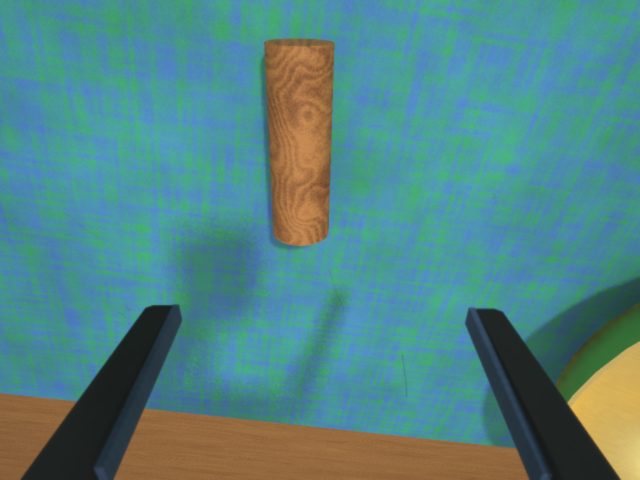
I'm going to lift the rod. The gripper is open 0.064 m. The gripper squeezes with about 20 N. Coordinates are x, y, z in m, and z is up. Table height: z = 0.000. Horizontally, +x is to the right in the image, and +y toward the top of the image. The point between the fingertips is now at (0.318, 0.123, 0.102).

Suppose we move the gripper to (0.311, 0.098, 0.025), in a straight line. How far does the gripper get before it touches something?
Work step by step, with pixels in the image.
Path of the gripper's tip: (323, 313) to (307, 236)
Height above the table: 0.102 m to 0.025 m
Nothing is in the way.
Answer: All the way

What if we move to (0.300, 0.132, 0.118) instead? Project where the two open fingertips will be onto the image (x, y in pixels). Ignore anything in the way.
(50, 332) and (402, 336)

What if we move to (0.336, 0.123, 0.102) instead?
(264, 312) and (550, 315)
